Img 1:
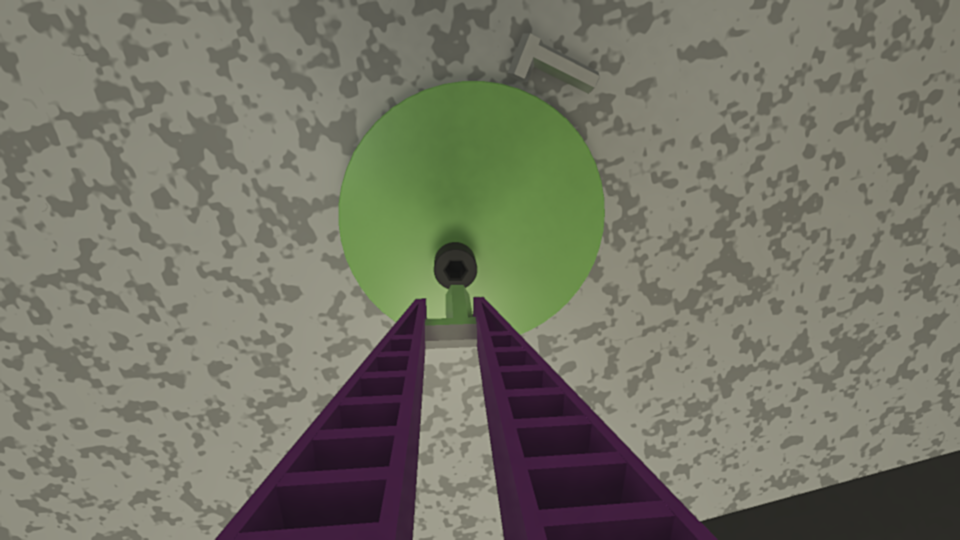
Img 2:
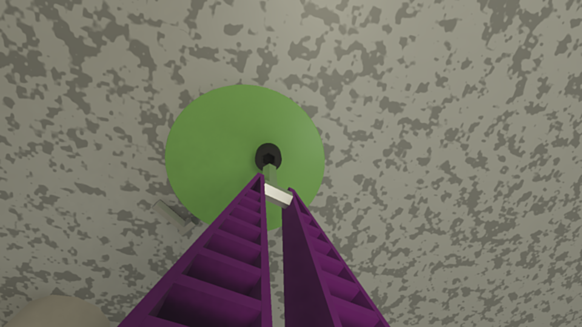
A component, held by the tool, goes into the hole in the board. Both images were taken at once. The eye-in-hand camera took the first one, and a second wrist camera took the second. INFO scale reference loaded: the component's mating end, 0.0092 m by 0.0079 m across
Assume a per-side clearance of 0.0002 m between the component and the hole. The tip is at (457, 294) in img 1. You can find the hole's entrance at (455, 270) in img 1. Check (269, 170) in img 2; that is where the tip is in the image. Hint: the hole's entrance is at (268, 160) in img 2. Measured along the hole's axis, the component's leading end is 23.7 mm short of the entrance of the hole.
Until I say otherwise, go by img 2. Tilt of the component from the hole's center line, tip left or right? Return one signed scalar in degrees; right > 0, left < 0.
0

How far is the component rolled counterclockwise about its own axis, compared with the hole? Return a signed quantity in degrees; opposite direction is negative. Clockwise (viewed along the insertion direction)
3

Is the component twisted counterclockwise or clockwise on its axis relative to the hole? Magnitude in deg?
Counterclockwise, 3°

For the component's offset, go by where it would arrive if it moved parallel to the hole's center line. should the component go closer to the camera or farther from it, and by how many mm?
farther from the camera, 1.2 mm

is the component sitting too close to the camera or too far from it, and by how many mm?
too close to the camera, 1.2 mm

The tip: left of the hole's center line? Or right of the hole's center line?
Right
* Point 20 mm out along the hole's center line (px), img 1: (457, 287)
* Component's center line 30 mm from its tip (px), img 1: (460, 331)
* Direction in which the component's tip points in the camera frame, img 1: [-0.09, -0.33, 0.94]
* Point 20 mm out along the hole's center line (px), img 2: (268, 169)
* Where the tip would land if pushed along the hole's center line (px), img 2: (269, 158)
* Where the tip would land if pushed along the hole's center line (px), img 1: (455, 273)
